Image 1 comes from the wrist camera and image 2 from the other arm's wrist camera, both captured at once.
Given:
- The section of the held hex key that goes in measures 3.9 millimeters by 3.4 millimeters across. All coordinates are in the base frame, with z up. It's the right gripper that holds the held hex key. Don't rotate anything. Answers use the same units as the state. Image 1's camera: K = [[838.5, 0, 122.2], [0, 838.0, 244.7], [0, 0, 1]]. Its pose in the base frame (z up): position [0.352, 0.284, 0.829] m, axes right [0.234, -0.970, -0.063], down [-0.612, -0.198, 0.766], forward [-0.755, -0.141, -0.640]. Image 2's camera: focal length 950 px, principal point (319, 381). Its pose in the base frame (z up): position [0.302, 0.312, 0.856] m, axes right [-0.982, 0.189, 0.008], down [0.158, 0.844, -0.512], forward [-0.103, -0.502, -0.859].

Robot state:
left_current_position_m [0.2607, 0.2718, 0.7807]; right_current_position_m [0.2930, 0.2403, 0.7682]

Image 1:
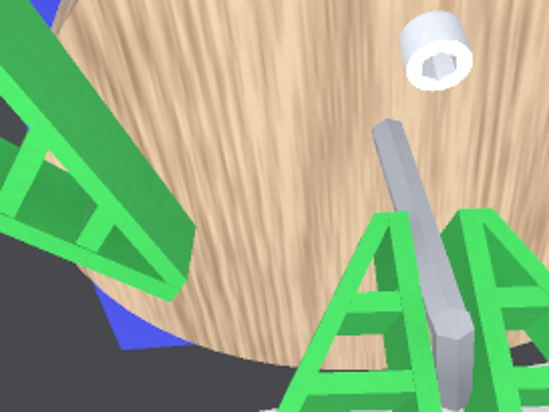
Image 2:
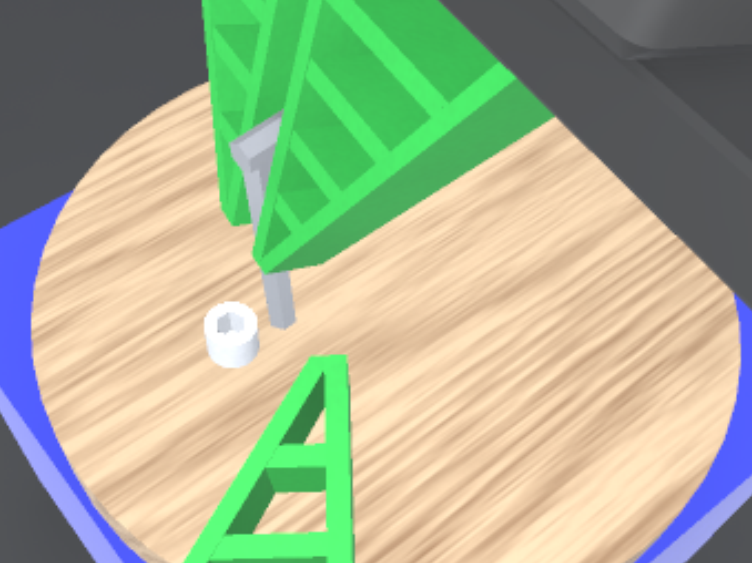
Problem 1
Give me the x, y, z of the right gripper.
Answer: [0.2930, 0.2403, 0.7682]
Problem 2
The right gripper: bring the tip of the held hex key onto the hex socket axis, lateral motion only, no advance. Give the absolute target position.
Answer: [0.2997, 0.2363, 0.7682]
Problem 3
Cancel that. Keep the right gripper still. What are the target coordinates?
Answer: [0.2930, 0.2403, 0.7682]
